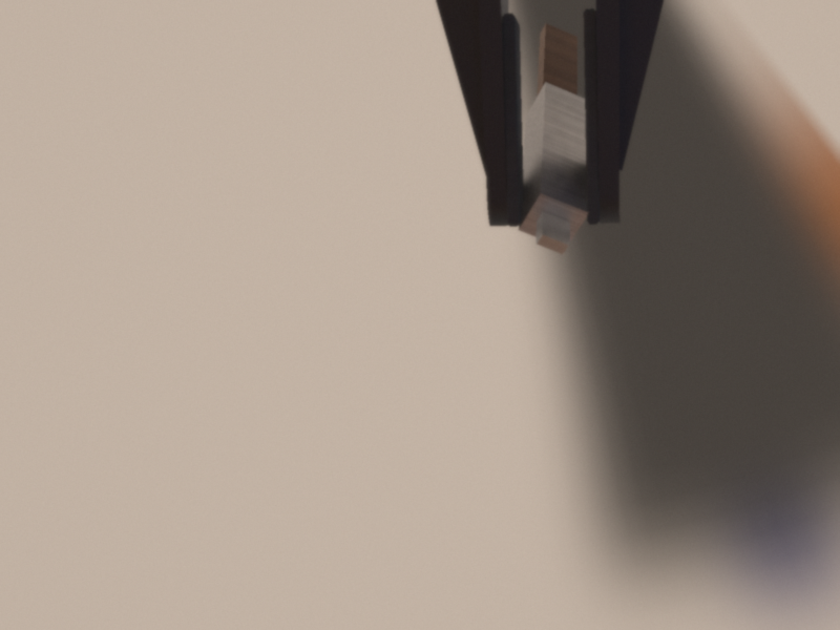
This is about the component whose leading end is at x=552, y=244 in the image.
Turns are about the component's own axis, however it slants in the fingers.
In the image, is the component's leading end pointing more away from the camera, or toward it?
Toward
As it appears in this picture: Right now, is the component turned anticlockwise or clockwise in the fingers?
Clockwise
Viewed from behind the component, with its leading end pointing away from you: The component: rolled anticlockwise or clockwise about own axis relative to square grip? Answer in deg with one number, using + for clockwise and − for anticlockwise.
-29
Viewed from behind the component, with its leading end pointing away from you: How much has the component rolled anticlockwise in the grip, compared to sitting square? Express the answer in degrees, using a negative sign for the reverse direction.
29
